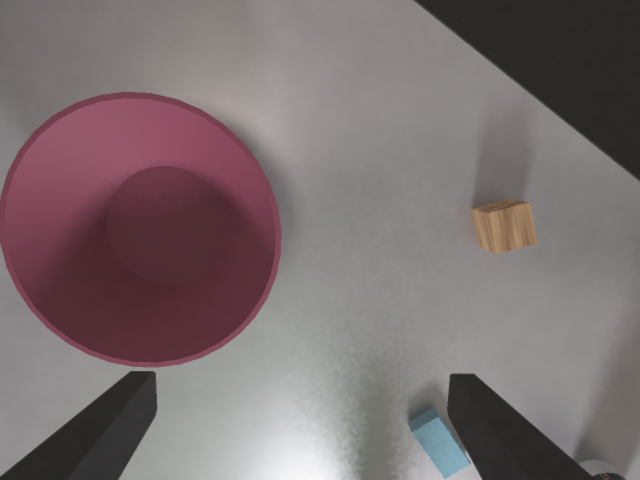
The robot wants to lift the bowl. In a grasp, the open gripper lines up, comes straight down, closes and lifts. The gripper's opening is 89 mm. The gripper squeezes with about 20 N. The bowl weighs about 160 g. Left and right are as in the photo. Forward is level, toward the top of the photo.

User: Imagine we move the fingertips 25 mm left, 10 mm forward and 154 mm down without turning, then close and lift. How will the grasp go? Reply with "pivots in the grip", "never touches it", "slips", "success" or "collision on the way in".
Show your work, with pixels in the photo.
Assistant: Open fingertips: (200, 254) and (335, 256)
Their height above the table: 29 mm
Way in: clear.
The fingers overlap it by 22 mm from their tips.
Width at the pads: 23 mm
Once gripped, the pads press on it about 25° from head-on.
Weight: about 160 g
Center of mass: (159, 230), 74 mm horizontally from the middle of where it's gripped
That's more twist than the pads can resist.
Answer: pivots in the grip

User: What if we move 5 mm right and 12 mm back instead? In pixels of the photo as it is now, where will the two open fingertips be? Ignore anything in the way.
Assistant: (177, 426) and (463, 427)

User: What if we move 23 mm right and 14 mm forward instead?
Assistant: (230, 344) and (524, 347)
